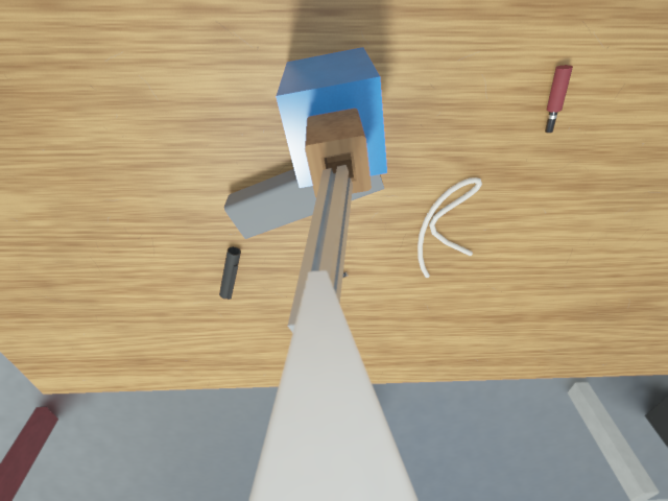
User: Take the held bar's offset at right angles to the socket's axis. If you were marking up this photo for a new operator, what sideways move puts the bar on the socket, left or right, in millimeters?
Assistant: Right, 1 mm

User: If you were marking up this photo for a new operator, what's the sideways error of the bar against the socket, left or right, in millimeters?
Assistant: Left, 1 mm

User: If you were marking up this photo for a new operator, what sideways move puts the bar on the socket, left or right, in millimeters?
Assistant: Right, 1 mm

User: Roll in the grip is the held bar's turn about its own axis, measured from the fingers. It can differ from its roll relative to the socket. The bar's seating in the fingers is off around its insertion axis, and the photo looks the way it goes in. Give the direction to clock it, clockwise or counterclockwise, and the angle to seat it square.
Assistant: clockwise, 17°

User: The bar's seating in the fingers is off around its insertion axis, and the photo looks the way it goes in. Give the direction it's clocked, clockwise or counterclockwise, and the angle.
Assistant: counterclockwise, 17°

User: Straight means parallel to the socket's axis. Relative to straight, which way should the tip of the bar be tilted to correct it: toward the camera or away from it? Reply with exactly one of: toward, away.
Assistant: away

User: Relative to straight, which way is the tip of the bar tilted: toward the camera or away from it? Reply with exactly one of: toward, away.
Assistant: toward

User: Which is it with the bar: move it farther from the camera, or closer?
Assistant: Move it closer to the camera, 1 mm.

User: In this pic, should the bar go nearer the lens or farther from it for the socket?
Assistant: Nearer

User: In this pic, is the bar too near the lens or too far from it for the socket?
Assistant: Too far

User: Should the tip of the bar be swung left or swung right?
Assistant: It should be swung left.

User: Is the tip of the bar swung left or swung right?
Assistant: It's swung right.

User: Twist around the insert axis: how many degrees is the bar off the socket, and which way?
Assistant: 9°, counterclockwise
